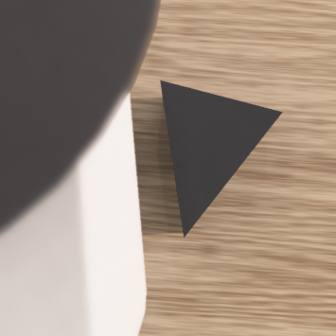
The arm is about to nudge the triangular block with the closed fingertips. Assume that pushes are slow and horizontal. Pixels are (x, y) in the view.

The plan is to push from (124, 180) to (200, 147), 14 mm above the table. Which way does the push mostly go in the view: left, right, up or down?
right

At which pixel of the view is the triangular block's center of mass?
(206, 146)

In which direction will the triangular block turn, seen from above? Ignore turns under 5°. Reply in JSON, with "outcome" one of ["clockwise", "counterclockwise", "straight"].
{"outcome": "straight"}
